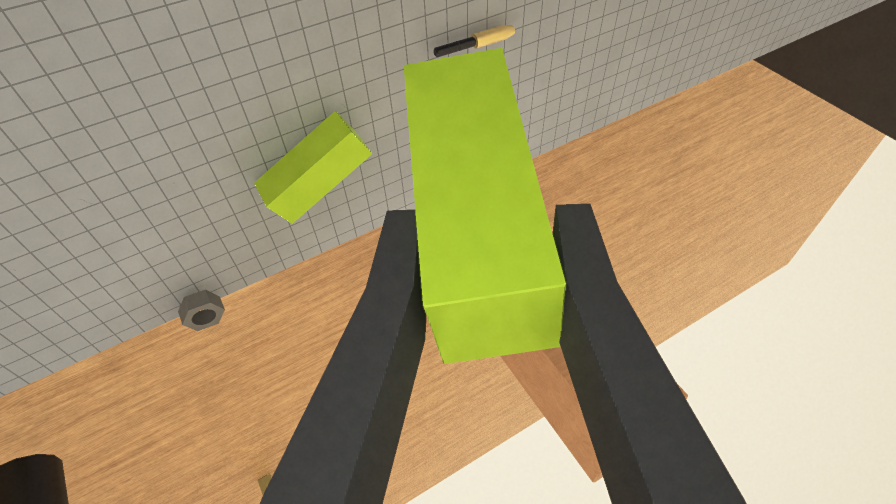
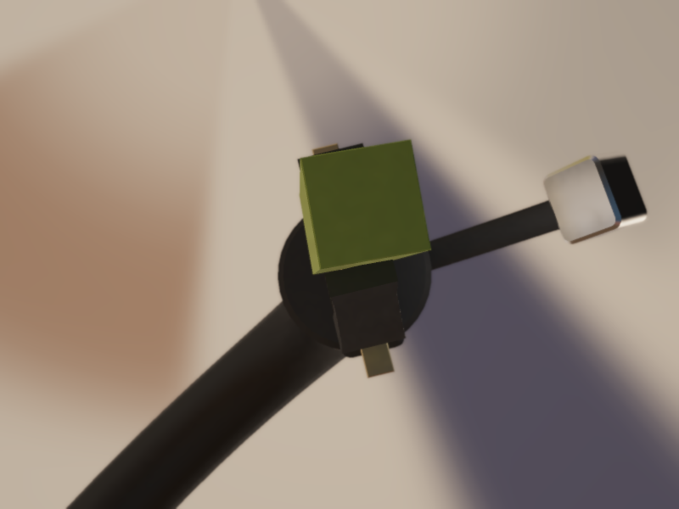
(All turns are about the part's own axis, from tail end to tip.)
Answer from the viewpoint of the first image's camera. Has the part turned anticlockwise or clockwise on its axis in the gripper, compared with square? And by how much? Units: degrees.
3 deg anticlockwise
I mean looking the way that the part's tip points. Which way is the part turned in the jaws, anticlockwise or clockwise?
Anticlockwise
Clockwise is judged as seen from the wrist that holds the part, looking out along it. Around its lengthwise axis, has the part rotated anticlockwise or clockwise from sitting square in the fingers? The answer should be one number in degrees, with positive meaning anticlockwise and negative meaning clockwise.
3
